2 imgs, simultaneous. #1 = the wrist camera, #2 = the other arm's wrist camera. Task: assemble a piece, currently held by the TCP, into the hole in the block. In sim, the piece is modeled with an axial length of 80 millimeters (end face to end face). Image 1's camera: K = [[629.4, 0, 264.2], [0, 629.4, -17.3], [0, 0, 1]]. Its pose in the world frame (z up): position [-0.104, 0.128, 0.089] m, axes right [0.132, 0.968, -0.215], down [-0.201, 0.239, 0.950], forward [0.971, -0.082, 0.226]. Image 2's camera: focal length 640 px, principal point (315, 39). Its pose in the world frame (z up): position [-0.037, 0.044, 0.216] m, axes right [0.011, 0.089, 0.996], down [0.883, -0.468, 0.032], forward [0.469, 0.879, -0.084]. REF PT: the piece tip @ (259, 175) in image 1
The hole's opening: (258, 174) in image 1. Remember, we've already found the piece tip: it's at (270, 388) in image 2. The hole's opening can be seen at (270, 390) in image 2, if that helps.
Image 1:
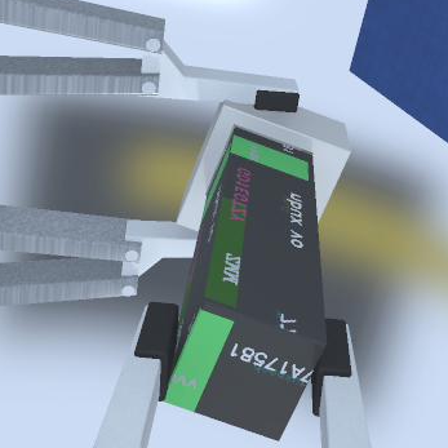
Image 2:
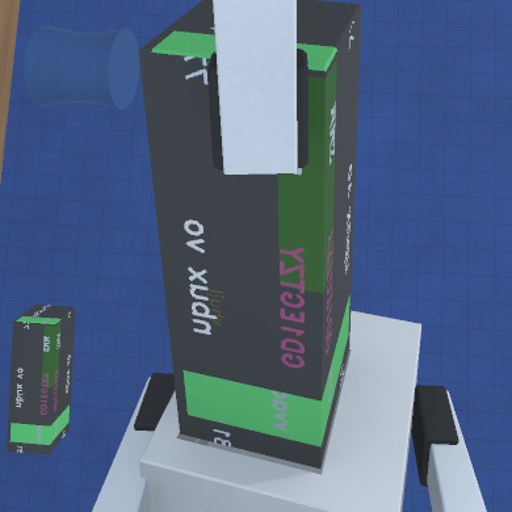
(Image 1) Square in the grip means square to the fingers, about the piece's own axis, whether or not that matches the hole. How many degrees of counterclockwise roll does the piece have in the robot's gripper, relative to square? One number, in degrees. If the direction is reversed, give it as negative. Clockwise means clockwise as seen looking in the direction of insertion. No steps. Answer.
-17
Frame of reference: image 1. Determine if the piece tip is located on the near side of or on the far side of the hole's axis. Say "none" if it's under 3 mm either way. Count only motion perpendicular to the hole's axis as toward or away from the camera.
none
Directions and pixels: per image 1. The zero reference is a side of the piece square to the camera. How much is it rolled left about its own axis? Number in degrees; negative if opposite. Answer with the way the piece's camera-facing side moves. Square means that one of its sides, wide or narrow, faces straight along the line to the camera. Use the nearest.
-17
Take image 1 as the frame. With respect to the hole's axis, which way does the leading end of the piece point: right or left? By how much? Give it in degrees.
1° right
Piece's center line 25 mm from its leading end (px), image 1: (255, 219)
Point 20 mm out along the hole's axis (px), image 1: (256, 209)
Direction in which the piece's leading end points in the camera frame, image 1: [0.04, -0.23, 0.97]
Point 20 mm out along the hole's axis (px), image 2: (268, 315)
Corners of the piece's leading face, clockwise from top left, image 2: (231, 324), (349, 348), (320, 470), (180, 435)
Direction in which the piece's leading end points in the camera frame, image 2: [-0.01, 0.93, 0.38]
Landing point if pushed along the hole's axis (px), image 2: (270, 389)
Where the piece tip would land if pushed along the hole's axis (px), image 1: (259, 174)
